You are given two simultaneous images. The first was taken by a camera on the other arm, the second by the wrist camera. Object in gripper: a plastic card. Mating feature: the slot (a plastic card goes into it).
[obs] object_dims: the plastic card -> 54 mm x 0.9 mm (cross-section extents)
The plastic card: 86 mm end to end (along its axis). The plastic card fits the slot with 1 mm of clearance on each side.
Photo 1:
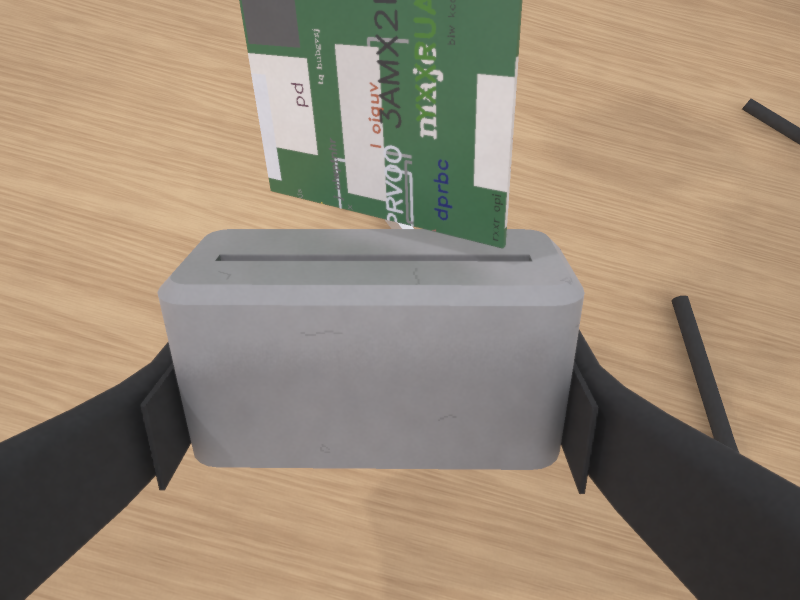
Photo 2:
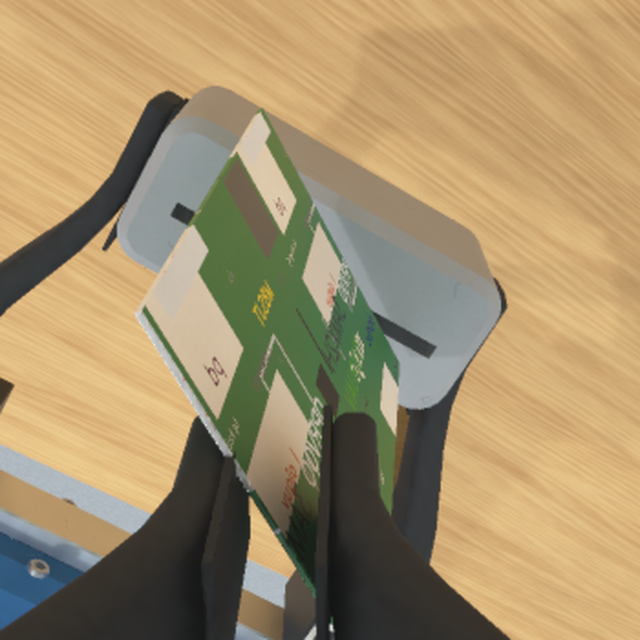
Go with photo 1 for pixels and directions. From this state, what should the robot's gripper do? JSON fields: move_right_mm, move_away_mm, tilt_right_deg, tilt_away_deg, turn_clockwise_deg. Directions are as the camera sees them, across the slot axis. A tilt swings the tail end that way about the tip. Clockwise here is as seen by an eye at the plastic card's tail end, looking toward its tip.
{"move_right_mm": -0.5, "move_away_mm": -10.3, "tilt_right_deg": 2, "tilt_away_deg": 5, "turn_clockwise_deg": -33}

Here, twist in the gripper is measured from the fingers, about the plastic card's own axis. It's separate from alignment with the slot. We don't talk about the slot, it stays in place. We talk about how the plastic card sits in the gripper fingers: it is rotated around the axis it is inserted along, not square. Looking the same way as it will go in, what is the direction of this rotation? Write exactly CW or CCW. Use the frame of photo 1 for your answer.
CCW

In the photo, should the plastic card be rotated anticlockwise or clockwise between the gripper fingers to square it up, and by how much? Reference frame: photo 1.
It should be rotated 27° clockwise between the fingers.
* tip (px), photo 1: [374, 216]
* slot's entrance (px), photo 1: [373, 257]
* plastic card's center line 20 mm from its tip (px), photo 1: [367, 109]
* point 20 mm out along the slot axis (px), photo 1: [369, 144]
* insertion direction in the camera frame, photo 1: [0.01, 0.89, 0.46]
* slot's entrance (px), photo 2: [306, 282]
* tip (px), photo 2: [332, 242]
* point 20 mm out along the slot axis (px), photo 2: [302, 321]
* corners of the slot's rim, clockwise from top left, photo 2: [177, 202], [437, 346], [428, 359], [170, 215]
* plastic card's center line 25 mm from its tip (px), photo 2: [319, 297]
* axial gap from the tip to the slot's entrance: 4.2 mm
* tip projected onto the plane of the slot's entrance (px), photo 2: [332, 236]
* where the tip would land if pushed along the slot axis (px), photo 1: [375, 236]

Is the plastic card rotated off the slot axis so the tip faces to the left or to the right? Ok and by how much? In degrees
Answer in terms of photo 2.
3 degrees right

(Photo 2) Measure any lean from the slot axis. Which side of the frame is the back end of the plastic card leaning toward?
Left
